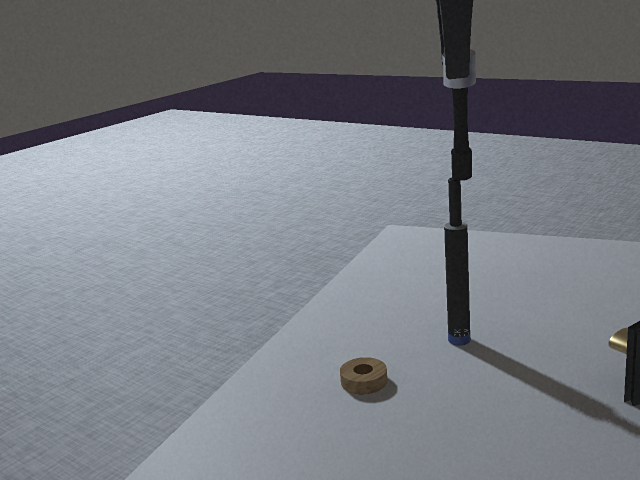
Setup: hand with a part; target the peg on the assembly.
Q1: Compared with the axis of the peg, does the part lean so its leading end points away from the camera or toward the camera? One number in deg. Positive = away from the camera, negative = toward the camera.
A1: +10
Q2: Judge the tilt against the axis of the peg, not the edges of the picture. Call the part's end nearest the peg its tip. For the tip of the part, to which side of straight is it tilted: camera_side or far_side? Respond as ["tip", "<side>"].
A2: ["tip", "far_side"]
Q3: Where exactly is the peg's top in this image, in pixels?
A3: [454, 178]
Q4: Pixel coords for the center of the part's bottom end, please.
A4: [462, 176]
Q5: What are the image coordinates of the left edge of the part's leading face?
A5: [452, 176]
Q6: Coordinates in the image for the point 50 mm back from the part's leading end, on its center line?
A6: [460, 98]
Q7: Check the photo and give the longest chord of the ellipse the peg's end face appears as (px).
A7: 11 px
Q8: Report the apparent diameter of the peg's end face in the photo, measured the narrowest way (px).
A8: 3 px
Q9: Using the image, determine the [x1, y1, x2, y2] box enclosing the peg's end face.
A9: [449, 177, 459, 180]
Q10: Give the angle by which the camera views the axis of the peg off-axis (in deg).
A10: 73°
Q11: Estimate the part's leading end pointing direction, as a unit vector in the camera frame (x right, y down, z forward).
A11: [0.12, 0.86, 0.50]
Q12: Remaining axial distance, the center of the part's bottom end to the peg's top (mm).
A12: 1.1 mm
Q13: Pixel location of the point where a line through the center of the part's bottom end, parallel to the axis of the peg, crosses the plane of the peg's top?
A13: [462, 178]
